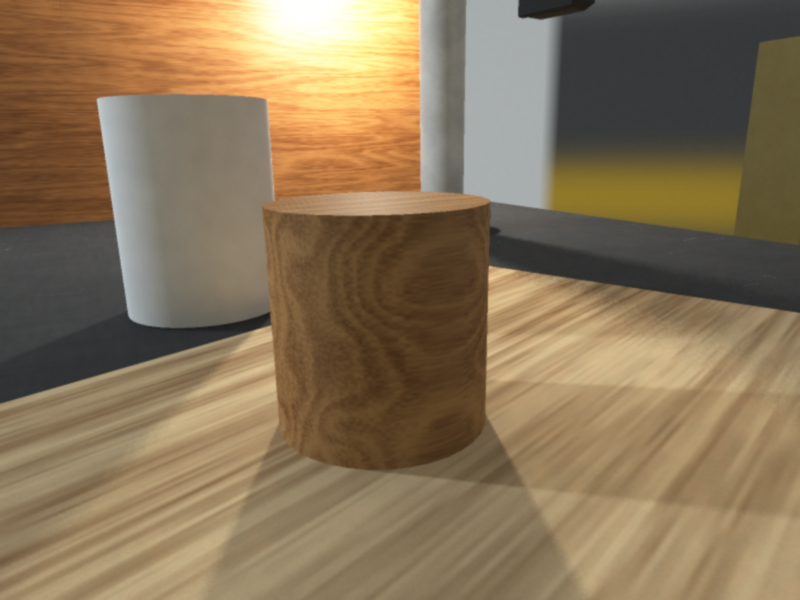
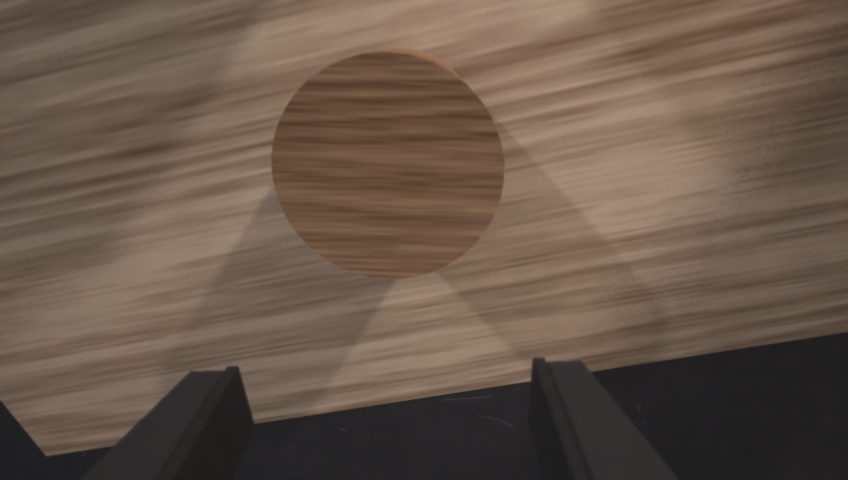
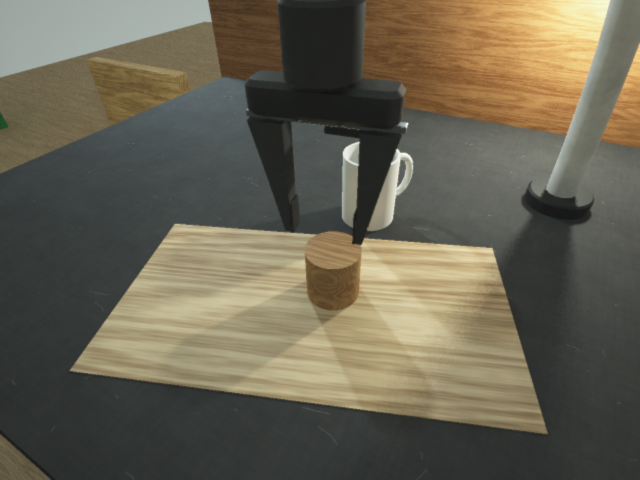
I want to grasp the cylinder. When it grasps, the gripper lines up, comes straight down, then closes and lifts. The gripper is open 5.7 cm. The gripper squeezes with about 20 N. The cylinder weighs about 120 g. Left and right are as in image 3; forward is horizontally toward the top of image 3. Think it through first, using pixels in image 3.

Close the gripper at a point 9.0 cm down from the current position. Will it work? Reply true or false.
Open fingertips: (301, 291) and (351, 302)
Their height above the table: 2.1 cm
Way in: clear.
The fingers overlap it by 4.4 cm from their tips.
They meet a corner or a slope.
That's too steep for friction to hold.
Answer: false
